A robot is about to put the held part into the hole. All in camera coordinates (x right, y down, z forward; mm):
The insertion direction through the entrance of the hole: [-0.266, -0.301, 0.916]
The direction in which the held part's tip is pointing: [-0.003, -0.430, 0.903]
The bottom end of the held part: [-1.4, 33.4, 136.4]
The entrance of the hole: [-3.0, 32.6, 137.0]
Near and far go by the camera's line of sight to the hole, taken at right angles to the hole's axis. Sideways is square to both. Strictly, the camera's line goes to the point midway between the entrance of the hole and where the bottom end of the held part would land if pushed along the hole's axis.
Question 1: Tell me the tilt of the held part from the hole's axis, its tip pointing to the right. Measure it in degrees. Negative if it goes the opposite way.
+16.8
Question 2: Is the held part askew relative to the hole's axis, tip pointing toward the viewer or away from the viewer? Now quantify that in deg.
toward, 1.2°
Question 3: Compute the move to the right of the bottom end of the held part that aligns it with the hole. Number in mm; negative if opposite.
-1.0
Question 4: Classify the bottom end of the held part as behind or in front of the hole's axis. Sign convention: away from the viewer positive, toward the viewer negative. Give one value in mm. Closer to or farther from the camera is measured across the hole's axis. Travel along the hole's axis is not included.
+1.1
